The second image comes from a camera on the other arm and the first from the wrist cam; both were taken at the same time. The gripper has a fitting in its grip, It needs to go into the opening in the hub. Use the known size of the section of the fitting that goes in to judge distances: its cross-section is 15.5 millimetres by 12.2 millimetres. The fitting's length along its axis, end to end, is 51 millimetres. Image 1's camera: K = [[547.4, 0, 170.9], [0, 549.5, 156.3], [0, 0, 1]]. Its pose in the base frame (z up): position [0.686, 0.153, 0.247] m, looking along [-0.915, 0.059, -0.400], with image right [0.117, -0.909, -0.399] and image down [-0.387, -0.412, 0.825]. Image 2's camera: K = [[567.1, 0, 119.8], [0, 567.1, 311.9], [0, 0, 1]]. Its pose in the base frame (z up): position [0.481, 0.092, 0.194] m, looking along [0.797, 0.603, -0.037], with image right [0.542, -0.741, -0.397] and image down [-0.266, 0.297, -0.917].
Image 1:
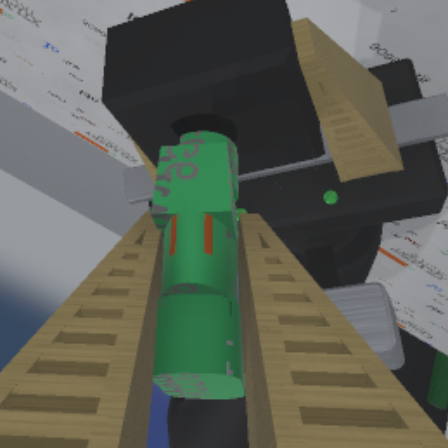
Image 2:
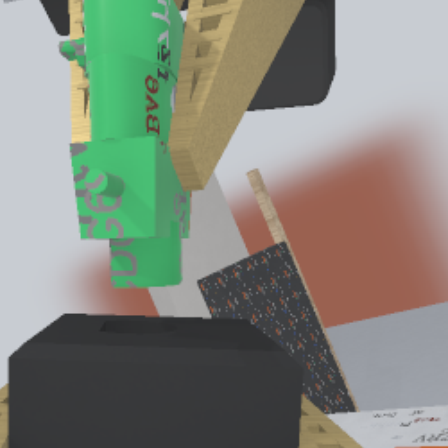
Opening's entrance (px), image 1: (202, 135)
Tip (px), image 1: (203, 149)
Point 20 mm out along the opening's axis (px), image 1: (205, 208)
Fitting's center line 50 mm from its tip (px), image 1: (200, 383)
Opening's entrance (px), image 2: (131, 326)
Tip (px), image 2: (142, 284)
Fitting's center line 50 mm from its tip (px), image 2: (136, 15)
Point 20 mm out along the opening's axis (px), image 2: (134, 219)
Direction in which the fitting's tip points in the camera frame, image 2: [0.03, 0.99, 0.11]
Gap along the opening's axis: 7.6 mm
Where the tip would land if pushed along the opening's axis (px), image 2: (141, 323)
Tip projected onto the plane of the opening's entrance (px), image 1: (201, 123)

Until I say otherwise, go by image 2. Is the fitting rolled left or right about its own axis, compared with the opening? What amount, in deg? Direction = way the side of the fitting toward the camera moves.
Left, 13.4°

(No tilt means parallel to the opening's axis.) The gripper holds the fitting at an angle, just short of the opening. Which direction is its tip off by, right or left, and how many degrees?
Right, 3.0 degrees

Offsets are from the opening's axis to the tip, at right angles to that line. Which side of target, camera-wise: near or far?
Far.

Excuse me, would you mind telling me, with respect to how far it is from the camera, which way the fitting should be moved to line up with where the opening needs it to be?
Nearer the camera

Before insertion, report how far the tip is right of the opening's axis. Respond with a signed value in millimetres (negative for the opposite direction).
1.9

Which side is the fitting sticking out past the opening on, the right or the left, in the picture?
right

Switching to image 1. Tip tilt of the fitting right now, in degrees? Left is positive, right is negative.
-2.8°

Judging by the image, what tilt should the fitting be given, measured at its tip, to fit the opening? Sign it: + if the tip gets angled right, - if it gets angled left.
-2.8°
